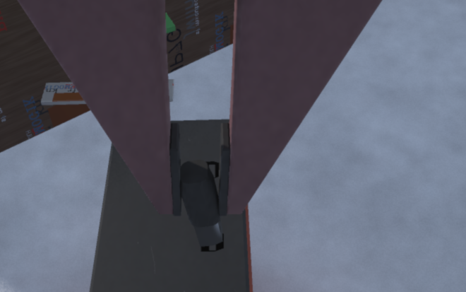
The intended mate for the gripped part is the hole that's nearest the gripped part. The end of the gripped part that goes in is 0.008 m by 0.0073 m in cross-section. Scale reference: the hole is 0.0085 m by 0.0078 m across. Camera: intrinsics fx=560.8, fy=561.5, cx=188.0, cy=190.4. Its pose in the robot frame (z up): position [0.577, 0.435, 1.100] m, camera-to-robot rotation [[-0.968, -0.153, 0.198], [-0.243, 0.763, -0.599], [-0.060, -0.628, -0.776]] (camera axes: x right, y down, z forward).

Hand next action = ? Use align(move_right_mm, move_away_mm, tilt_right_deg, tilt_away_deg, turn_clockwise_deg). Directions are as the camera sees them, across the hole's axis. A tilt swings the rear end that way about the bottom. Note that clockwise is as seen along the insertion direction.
align(0.2, 4.2, 7, 0, 0)
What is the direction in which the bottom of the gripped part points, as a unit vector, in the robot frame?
[-0.12, -0.03, -0.99]
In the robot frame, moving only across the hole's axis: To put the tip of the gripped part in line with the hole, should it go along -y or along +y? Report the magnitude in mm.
-y, 4.1 mm
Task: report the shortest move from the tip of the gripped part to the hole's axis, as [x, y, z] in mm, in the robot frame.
[0.9, -4.1, 0.0]
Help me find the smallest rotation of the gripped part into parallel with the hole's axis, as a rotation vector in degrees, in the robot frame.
[2, -7, 0]
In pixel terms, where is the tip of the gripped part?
[211, 235]
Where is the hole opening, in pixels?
[212, 241]
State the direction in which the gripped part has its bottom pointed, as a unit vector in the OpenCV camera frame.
[0.18, 0.62, 0.76]
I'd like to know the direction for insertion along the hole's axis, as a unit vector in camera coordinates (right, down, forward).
[0.06, 0.63, 0.78]
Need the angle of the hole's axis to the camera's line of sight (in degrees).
34°
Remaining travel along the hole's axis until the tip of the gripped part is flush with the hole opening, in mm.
9.4 mm
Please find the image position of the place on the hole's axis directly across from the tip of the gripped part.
[211, 225]
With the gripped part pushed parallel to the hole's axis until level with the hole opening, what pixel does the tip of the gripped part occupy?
[212, 251]
